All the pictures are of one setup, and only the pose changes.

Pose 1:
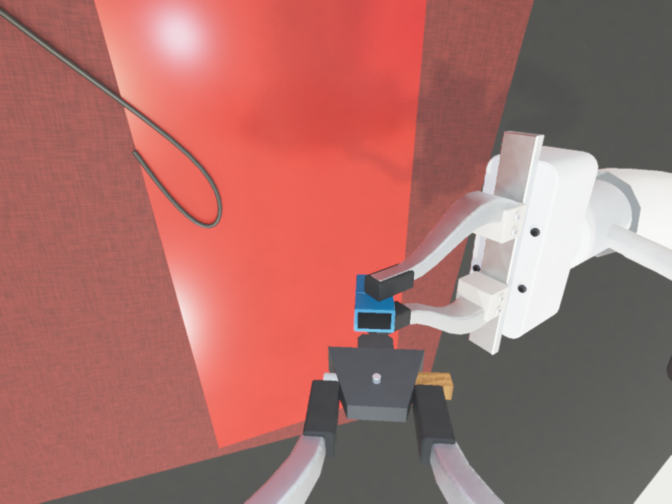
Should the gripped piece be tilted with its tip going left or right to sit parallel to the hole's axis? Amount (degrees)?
0.0 degrees
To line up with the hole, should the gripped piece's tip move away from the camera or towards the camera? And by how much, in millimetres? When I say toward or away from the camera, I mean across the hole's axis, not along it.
0 mm
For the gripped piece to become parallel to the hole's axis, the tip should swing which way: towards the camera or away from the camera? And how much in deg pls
0.0 degrees
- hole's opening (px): (374, 321)
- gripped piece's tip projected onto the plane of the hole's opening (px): (374, 321)

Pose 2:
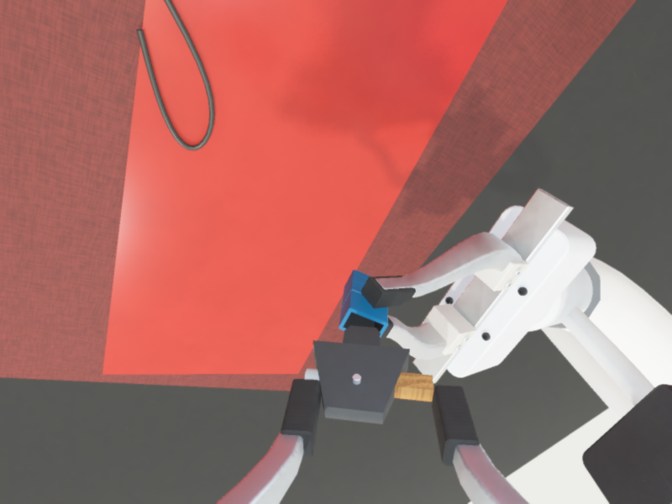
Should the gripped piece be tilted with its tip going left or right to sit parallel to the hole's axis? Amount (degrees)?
left, 3.1 degrees
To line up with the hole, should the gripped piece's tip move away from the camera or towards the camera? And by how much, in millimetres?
0 mm
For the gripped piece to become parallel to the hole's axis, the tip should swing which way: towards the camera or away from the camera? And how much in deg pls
away, 6.8 degrees
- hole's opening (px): (363, 326)
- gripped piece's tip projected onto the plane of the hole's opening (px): (363, 326)

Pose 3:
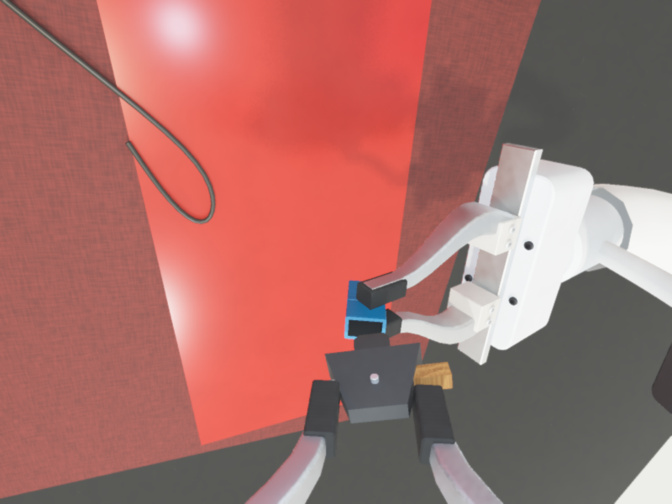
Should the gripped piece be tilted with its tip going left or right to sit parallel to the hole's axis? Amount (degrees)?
right, 2.8 degrees
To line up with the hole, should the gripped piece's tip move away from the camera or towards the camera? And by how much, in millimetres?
away, 2 mm
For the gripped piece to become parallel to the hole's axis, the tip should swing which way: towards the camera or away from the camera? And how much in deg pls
away, 0.2 degrees
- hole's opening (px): (365, 329)
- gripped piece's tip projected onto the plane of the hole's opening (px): (371, 325)
